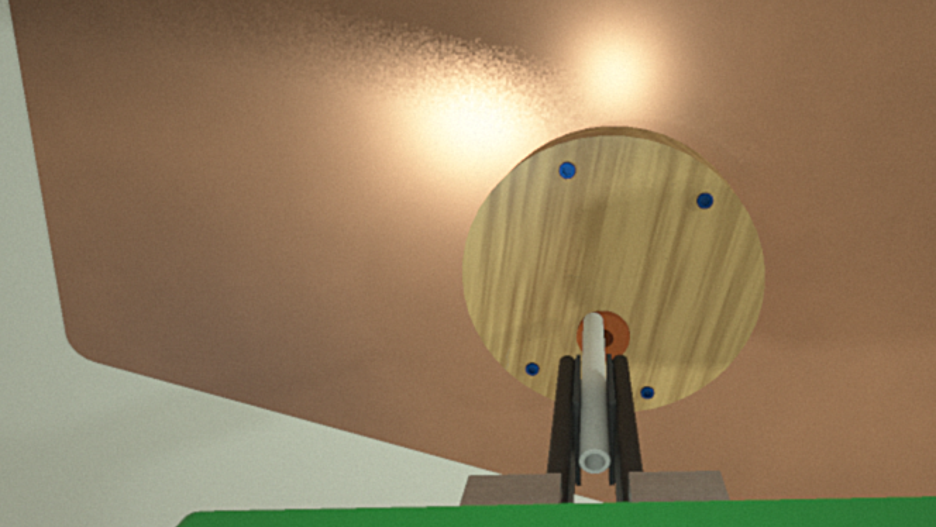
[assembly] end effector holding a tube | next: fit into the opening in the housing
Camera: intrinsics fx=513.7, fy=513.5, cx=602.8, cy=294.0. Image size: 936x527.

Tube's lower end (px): [593, 321]
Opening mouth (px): [602, 338]
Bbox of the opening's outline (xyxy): [592, 329, 613, 347]
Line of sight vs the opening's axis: 30 degrees
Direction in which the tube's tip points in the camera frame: [-0.02, -0.38, 0.93]
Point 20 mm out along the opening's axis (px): [599, 372]
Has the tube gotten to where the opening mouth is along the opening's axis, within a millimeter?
No
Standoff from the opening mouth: 4.1 mm
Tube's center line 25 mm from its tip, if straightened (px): [586, 365]
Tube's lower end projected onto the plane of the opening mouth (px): [594, 315]
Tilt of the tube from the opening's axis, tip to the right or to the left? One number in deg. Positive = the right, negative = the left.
-4
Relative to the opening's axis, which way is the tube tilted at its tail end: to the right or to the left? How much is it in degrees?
4 degrees right
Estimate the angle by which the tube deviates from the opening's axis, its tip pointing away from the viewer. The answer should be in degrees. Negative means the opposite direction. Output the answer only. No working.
4
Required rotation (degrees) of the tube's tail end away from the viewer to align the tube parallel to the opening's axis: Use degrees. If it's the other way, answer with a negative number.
4
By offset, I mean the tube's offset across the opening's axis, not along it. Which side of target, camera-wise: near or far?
Near.
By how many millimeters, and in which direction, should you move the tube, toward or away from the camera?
8.0 mm away from the camera
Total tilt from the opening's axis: 5 degrees
